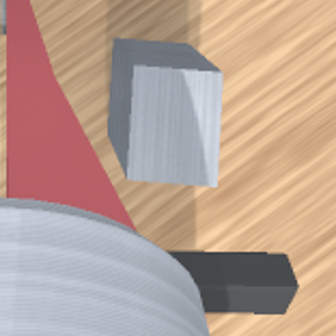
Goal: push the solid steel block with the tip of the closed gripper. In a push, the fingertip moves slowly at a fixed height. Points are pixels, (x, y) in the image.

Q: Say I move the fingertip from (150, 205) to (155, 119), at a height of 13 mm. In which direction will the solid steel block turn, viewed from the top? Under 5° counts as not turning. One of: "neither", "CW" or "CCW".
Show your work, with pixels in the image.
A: In the image, it goes mostly up.
The center of mass is at (160, 105).
The push's line passes through the center of mass.
Pushing up, through the center of mass, slides it with almost no turn.
Answer: neither
